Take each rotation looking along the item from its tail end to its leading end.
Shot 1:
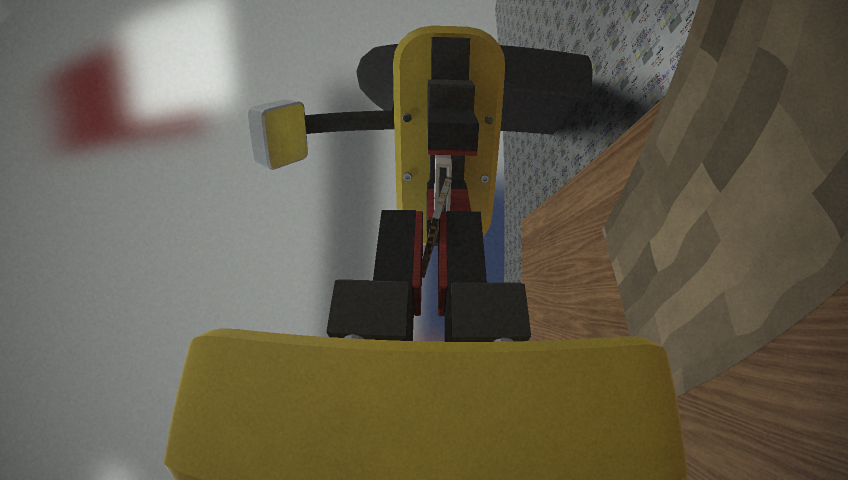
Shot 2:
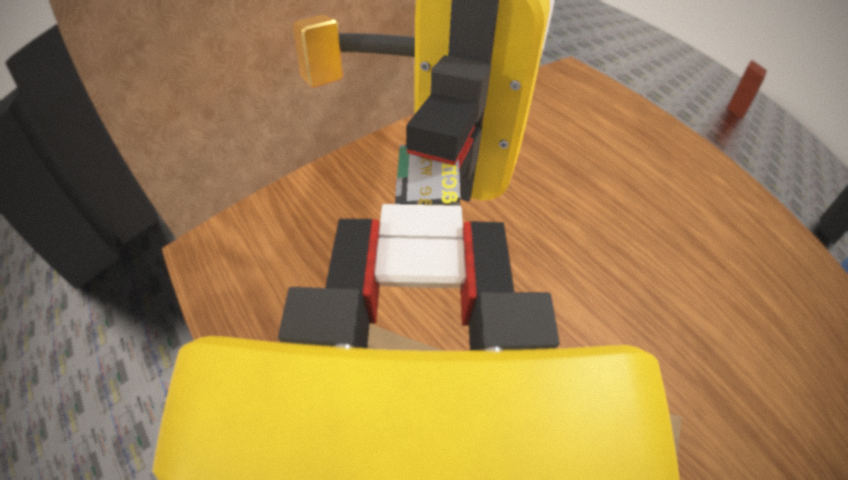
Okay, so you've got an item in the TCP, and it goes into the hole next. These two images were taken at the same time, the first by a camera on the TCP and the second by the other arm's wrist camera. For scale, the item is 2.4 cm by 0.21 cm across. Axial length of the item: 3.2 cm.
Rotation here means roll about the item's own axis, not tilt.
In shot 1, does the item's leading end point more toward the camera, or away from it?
Away
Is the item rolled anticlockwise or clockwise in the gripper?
Clockwise
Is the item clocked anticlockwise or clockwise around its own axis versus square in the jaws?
Clockwise
